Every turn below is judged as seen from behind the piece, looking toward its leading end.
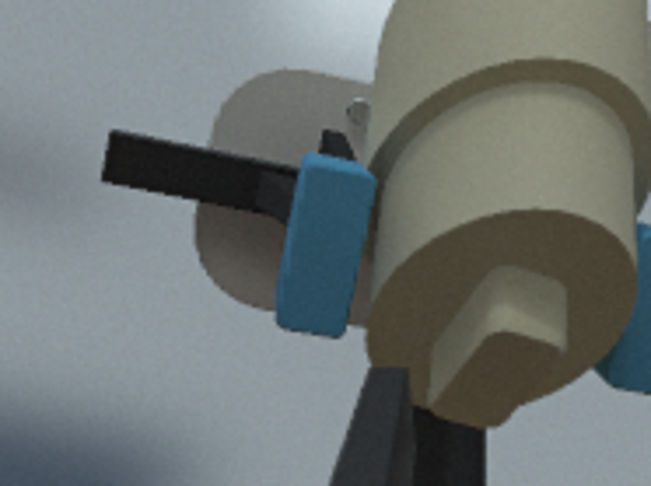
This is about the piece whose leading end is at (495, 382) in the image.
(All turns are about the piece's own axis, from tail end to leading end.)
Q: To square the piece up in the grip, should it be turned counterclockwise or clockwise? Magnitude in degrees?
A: 9.7 degrees clockwise
